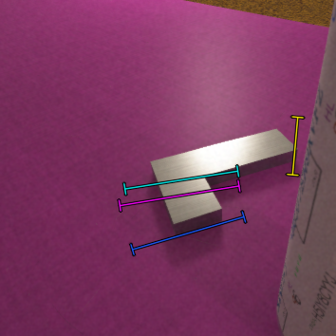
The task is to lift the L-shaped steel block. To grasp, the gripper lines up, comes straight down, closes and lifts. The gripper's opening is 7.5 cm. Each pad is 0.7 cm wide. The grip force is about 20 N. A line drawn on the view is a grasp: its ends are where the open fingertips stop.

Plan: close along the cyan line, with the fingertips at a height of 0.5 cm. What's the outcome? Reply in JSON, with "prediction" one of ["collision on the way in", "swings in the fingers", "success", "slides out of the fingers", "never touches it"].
{"prediction": "collision on the way in"}
